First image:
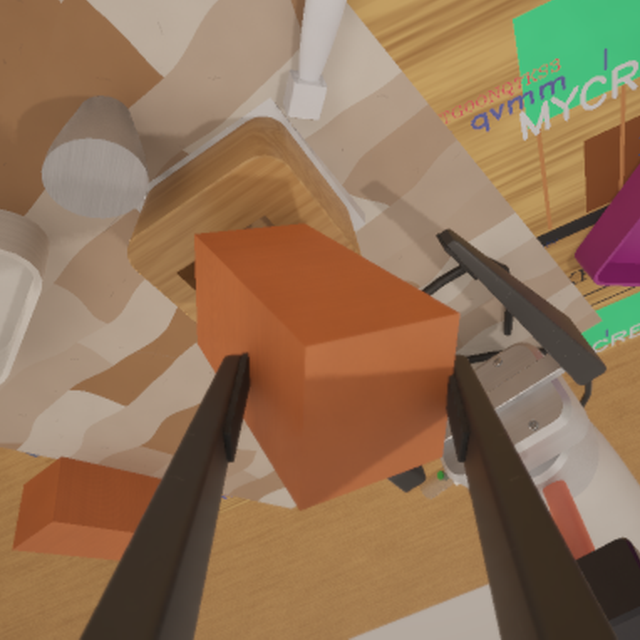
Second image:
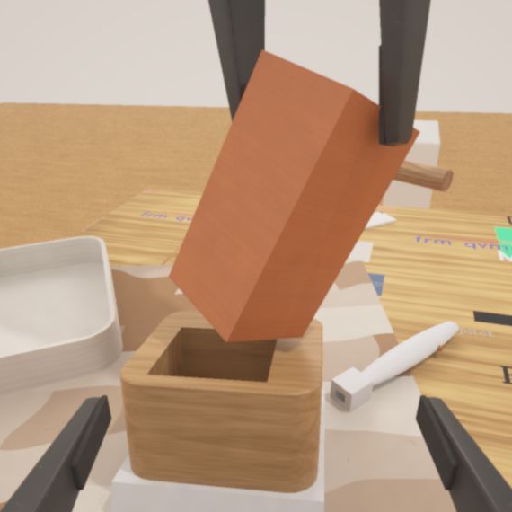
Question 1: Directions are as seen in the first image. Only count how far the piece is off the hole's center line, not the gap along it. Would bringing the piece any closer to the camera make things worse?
Yes
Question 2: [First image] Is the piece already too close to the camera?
Yes
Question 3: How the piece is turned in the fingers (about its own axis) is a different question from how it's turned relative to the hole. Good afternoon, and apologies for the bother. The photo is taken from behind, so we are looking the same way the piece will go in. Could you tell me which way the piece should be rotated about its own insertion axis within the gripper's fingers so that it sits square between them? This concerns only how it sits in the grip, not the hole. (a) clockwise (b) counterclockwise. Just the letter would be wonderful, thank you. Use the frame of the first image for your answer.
b
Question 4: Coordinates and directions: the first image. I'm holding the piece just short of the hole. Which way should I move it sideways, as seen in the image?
Right.
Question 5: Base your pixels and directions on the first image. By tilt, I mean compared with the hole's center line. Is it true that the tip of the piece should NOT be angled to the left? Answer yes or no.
yes
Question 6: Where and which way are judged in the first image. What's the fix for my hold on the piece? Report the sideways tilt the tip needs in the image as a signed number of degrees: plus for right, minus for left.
21°
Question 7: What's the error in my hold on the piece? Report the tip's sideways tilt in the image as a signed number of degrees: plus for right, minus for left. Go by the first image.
-21°
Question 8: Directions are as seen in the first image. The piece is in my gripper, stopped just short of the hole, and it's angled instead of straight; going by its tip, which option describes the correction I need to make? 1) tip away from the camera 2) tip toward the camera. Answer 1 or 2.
2
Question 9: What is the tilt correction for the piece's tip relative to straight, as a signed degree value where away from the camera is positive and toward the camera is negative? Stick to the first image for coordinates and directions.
-15°
